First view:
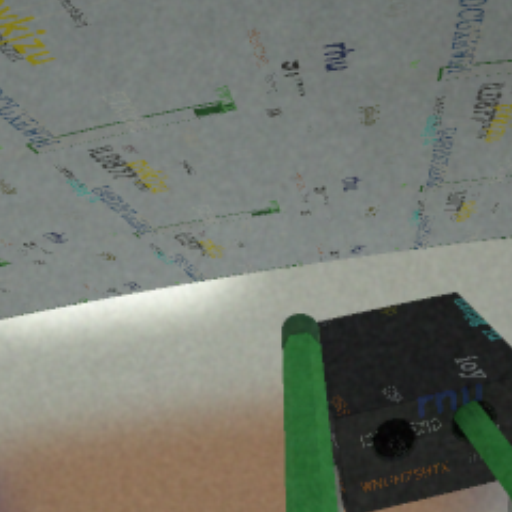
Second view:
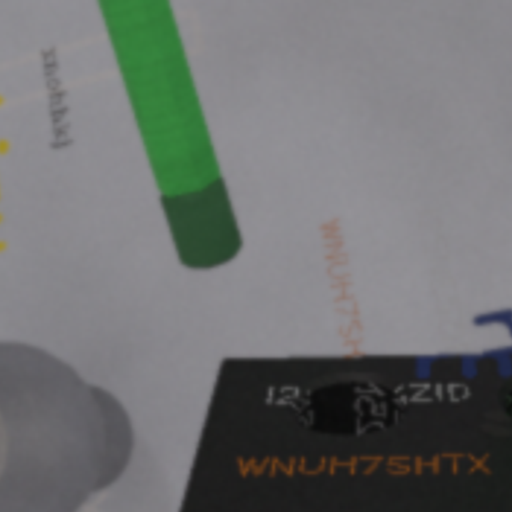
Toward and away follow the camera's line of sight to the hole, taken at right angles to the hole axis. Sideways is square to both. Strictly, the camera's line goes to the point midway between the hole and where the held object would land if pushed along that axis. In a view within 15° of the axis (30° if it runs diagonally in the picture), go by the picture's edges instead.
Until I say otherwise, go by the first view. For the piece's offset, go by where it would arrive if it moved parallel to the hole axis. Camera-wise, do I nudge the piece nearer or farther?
farther
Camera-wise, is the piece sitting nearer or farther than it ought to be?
nearer
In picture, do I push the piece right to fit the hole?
Yes
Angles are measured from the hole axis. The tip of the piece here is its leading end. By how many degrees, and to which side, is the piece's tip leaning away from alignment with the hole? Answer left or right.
10 degrees, right
